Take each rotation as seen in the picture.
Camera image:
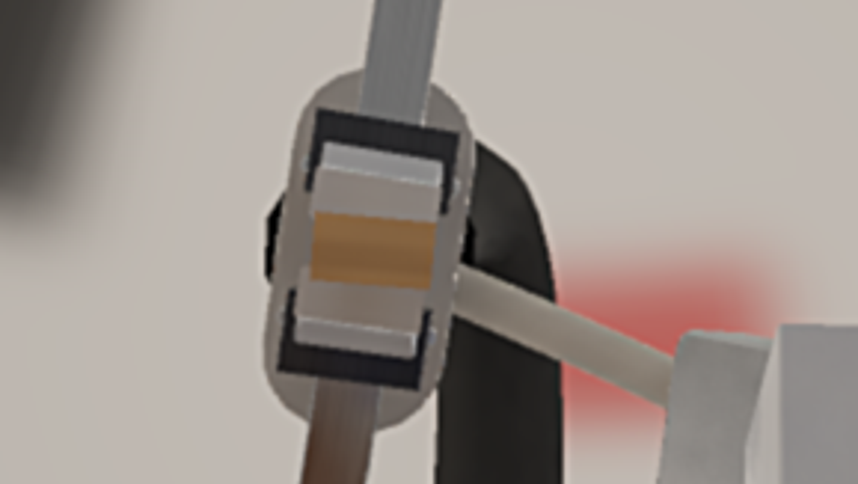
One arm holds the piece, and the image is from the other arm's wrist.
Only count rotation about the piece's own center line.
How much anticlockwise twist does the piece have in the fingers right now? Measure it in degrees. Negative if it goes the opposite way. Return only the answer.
4
